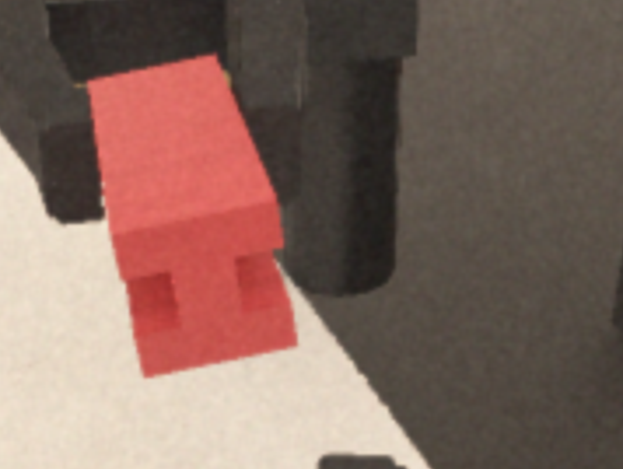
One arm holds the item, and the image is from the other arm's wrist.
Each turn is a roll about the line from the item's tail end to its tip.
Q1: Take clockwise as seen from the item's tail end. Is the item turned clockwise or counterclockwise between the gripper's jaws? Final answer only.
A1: clockwise
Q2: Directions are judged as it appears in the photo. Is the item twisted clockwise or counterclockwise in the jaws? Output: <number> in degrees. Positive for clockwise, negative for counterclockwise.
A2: -7
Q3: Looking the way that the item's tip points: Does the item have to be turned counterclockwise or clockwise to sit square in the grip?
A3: counterclockwise
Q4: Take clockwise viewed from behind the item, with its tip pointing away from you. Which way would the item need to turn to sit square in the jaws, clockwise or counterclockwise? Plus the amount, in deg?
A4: 7 degrees counterclockwise
